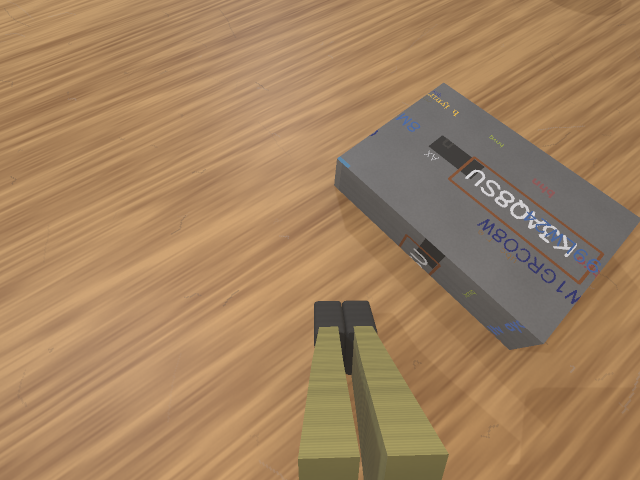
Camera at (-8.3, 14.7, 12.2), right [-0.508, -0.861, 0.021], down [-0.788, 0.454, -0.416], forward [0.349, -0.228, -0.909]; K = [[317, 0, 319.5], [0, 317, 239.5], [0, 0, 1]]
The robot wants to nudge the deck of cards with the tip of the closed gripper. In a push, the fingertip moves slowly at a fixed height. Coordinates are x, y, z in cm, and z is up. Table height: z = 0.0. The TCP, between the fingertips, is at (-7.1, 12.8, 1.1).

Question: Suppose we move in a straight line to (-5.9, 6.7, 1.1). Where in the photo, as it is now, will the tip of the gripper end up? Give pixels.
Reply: (453, 217)

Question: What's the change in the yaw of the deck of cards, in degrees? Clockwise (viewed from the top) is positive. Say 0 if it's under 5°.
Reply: 0

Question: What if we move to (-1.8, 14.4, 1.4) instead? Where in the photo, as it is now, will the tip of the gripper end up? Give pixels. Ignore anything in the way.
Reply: (234, 219)

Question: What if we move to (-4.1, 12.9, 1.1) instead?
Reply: (297, 253)

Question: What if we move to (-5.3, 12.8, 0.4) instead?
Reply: (315, 284)

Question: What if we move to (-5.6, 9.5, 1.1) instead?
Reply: (393, 243)
